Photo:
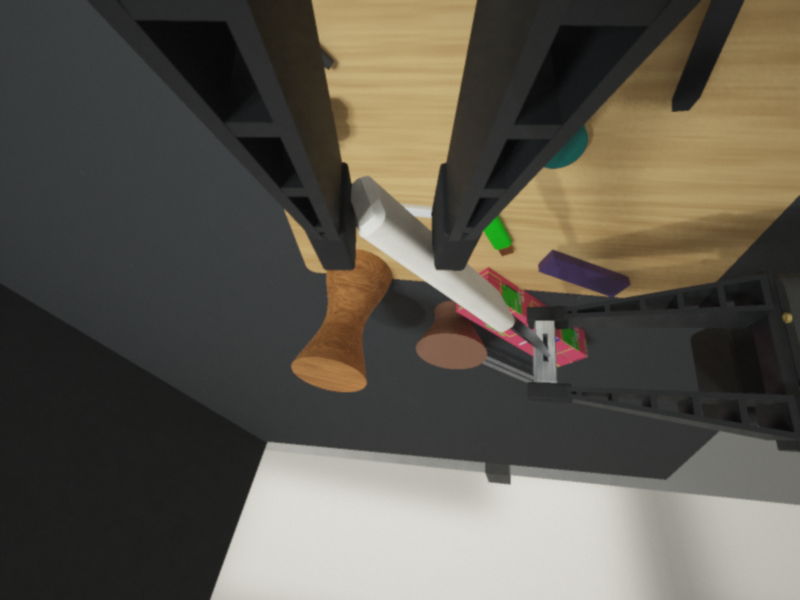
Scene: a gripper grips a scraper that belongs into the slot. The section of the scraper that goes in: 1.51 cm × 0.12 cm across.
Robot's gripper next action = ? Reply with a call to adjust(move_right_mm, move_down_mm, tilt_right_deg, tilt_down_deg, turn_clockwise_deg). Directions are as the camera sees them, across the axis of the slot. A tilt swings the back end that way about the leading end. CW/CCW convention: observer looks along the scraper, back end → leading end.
adjust(0.2, -2.2, 19, 4, 28)
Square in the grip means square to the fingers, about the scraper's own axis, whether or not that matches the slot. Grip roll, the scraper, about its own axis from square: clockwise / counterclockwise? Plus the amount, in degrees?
Counterclockwise, 20°
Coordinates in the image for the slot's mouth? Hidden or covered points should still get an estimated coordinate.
(545, 347)
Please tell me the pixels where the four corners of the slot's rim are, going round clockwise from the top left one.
(542, 333), (547, 333), (548, 361), (543, 361)
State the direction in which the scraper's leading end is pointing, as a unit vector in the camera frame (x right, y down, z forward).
[0.59, 0.34, 0.73]
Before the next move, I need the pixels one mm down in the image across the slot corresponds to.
1.7
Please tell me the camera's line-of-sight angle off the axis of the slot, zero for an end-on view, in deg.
13°
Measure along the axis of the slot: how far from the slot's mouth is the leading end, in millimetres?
Hard to tell when looking along the axis: roughly 0 to 14 mm. A look from the side would help.
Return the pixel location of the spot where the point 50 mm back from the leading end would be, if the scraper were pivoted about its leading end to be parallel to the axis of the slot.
(552, 325)
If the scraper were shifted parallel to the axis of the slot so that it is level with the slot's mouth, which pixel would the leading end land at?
(545, 351)
